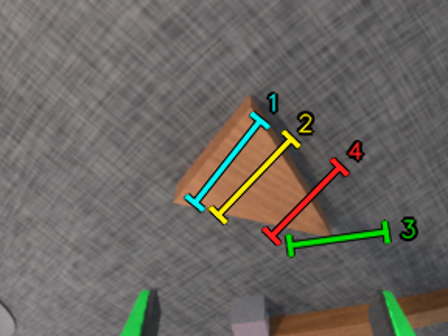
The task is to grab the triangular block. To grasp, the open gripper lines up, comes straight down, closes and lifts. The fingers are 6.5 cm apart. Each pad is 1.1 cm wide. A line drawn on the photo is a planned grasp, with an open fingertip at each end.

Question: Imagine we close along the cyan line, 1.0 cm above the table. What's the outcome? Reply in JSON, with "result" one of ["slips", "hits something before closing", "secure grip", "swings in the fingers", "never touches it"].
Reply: {"result": "hits something before closing"}
